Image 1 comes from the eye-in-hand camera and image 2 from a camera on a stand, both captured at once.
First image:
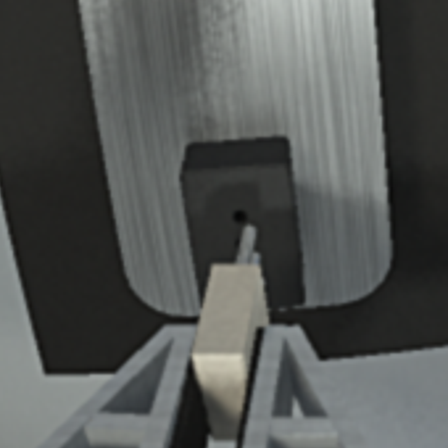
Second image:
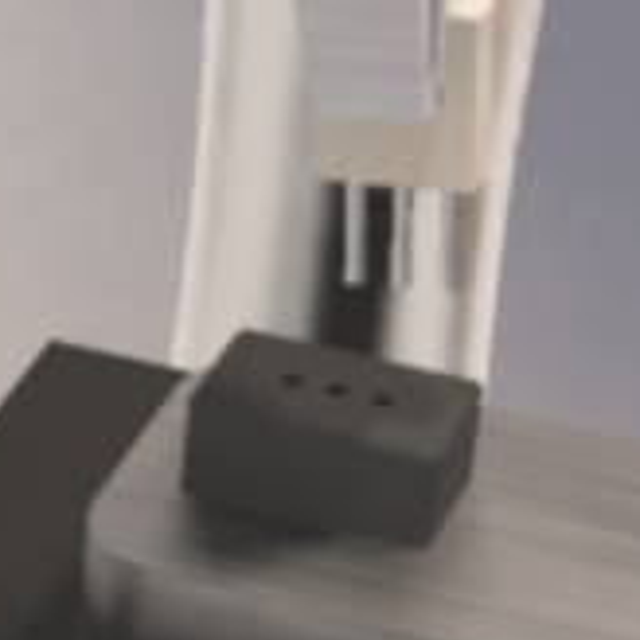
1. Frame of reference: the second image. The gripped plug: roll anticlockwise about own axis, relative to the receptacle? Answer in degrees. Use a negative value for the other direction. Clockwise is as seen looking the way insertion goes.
0
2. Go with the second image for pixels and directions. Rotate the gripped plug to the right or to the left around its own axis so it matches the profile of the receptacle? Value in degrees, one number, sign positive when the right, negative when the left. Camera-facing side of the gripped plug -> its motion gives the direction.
0
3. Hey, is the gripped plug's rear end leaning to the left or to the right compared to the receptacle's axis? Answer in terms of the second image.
left
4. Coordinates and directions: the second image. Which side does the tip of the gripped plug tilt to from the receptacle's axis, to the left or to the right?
right
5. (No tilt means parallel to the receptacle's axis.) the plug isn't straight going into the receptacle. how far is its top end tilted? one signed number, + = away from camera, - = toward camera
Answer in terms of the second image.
+9°
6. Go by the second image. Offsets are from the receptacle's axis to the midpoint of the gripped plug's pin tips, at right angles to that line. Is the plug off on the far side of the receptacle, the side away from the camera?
No
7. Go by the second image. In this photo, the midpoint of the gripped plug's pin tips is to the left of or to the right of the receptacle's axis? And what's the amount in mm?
right, 3.8 mm
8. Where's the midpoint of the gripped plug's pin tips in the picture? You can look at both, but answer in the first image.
(254, 257)
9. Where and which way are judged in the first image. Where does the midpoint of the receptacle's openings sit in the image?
(244, 243)
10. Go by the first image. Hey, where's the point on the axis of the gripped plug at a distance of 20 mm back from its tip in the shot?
(228, 391)
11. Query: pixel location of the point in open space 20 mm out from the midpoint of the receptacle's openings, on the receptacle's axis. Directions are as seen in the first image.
(239, 341)
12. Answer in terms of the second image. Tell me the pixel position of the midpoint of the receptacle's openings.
(337, 389)
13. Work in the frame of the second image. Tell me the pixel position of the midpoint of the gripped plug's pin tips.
(401, 284)
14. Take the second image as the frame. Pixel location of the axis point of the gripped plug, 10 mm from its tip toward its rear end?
(404, 153)
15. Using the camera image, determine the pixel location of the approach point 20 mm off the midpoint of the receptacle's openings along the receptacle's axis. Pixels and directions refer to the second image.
(365, 149)
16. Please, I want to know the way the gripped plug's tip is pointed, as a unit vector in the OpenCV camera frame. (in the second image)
[0.05, 0.89, 0.45]
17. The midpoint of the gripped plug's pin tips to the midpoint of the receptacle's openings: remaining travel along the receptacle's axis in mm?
10.8 mm
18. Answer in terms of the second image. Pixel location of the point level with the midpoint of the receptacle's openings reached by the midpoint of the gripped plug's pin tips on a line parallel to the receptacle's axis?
(385, 413)
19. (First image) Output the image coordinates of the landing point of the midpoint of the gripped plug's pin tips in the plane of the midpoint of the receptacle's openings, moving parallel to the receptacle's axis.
(255, 209)
